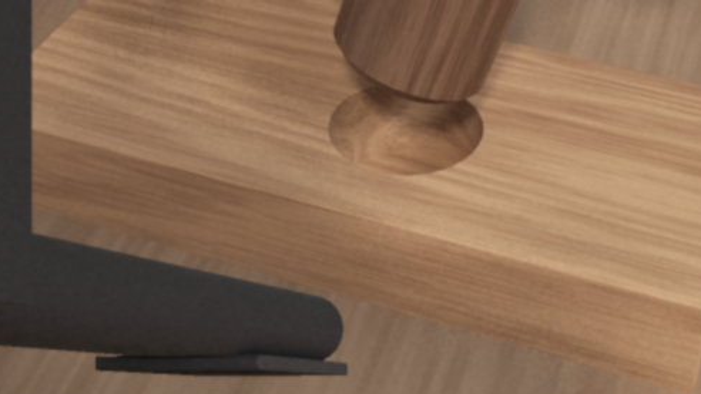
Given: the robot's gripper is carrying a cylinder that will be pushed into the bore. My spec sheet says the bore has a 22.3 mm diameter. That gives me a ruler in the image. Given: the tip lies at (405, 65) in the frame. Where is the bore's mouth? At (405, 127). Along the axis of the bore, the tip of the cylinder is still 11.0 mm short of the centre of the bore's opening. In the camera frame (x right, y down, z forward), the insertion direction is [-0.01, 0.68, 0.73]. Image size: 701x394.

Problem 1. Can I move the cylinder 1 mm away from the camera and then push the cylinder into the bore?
Not yet. Swing the cylinder's rear end 19° left and 5° toward the camera, pivoting on its tip. Then make that move, and slide it straight in.
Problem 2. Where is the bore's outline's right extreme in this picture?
(483, 127)
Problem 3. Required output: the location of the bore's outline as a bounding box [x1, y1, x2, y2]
[328, 82, 483, 175]
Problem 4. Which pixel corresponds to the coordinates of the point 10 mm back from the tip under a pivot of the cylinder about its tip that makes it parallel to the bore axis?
(405, 1)
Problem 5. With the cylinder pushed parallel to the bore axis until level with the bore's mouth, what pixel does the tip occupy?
(405, 131)
